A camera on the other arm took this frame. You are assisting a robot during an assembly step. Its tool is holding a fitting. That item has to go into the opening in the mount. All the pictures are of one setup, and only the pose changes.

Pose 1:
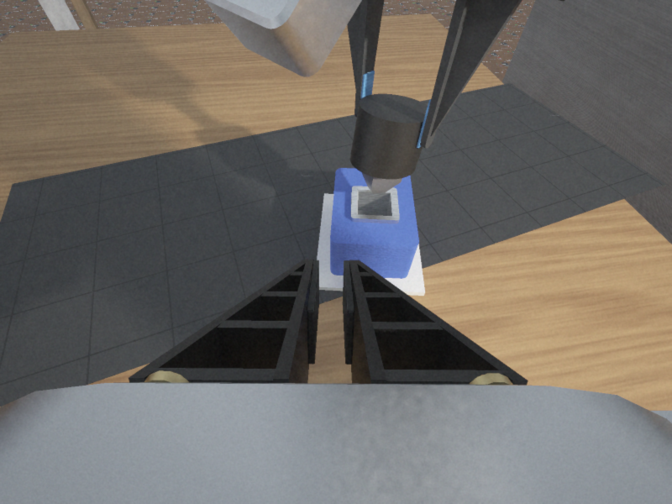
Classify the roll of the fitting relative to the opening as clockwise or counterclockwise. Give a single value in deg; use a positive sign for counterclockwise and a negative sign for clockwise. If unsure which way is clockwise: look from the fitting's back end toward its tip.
+21.7
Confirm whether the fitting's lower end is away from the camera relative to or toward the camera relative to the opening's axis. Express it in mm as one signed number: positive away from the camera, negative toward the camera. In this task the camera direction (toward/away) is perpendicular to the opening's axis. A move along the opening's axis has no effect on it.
-0.8

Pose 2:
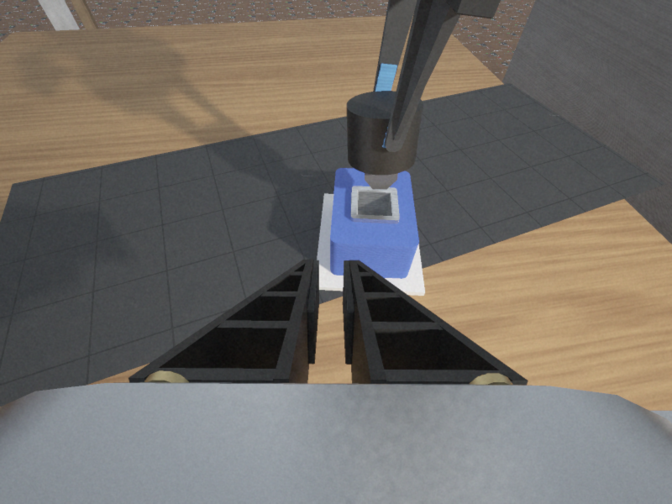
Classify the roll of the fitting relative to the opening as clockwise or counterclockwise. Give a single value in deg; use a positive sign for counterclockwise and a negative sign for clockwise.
-1.4
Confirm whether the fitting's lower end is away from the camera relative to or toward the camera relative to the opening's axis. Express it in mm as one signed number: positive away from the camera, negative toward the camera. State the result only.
+3.9

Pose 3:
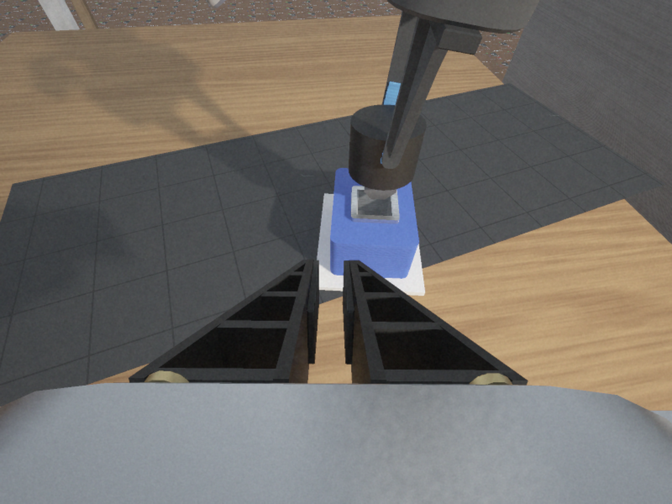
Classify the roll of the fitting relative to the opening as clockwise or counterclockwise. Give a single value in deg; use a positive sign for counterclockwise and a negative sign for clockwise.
0.0
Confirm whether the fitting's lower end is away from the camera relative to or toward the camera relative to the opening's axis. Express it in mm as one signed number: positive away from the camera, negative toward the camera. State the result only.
+2.4

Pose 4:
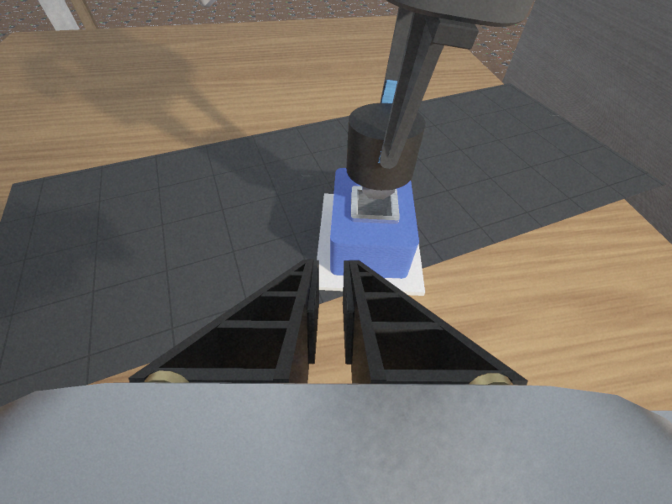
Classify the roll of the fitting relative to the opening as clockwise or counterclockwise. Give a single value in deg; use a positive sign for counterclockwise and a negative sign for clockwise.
0.0
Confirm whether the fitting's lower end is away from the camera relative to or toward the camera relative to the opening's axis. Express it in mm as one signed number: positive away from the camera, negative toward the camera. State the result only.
0.0

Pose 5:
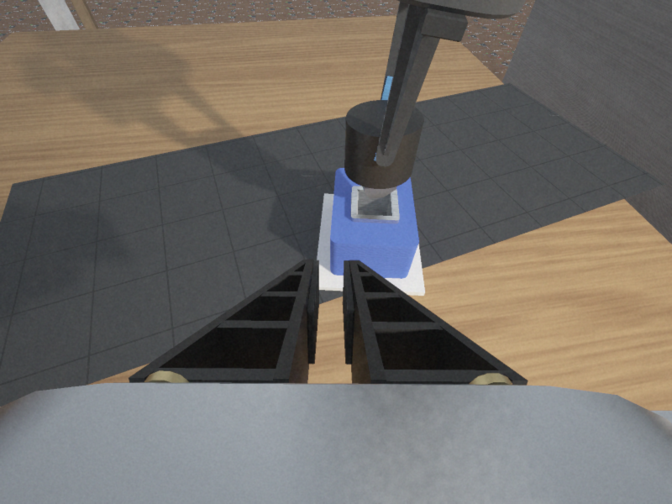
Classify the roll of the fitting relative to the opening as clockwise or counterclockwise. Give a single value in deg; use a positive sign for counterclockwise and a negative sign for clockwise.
+11.5
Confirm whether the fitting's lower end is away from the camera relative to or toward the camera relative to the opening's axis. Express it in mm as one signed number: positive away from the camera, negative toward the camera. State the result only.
-2.6
